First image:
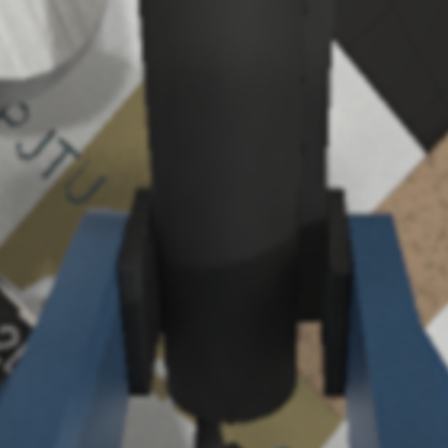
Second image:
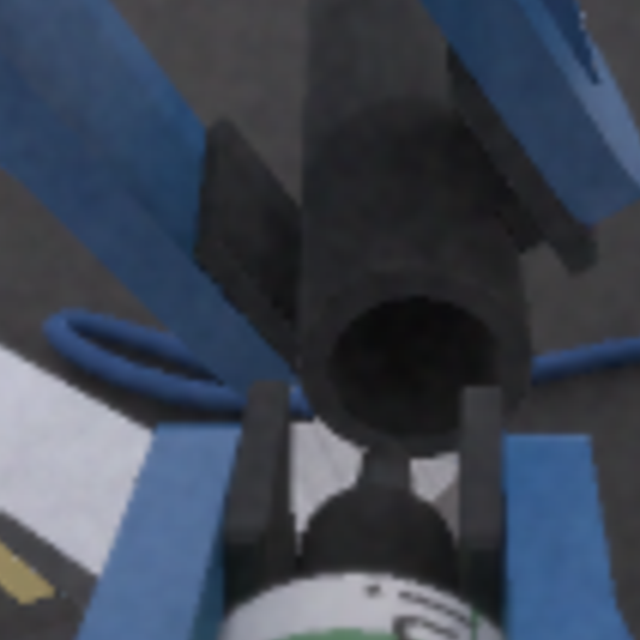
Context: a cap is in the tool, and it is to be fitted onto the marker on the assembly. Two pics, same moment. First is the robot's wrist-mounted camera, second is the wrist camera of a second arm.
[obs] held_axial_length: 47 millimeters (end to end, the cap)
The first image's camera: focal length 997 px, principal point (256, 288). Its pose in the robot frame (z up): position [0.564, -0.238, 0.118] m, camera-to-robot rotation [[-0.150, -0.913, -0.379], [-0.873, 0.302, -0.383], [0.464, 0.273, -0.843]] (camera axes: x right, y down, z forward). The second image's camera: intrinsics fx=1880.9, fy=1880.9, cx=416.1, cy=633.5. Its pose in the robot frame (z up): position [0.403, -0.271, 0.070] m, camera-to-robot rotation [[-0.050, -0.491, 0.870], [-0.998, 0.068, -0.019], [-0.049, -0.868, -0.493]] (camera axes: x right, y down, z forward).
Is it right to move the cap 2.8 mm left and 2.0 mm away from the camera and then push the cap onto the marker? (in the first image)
No. Swing the cap's back end 9 deg away from the camera, pivoting on its leading end. Then make that move, and slide it straight on.

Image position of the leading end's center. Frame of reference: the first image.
(231, 381)

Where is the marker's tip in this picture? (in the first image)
(207, 417)

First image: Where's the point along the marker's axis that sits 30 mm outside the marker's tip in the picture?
(197, 169)

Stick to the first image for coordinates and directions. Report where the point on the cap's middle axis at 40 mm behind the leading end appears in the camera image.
(222, 32)

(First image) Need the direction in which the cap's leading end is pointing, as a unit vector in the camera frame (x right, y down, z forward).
[0.00, 0.83, 0.56]

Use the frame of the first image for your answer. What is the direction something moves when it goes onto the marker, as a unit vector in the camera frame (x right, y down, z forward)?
[0.02, 0.90, 0.43]

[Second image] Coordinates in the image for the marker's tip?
(386, 460)

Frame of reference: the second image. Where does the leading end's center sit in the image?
(415, 369)

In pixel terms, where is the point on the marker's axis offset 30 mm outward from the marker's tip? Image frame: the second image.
(407, 250)

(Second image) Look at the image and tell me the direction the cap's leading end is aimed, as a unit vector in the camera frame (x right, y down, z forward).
[0.03, 0.69, -0.72]

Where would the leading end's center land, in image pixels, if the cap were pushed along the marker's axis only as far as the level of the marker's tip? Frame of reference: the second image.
(411, 416)

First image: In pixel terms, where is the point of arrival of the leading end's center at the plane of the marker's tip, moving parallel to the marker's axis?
(232, 426)
